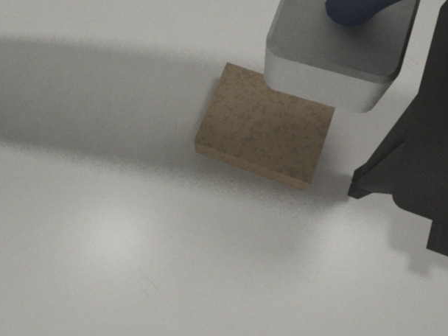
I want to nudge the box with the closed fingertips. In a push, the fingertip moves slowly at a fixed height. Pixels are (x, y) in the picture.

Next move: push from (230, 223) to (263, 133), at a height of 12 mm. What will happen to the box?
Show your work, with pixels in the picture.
In the picture, it goes mostly up.
The center of mass is at (264, 126).
The push's line passes through the center of mass.
Pushing up, through the center of mass, slides it with almost no turn.
Answer: It slides along with almost no turn.
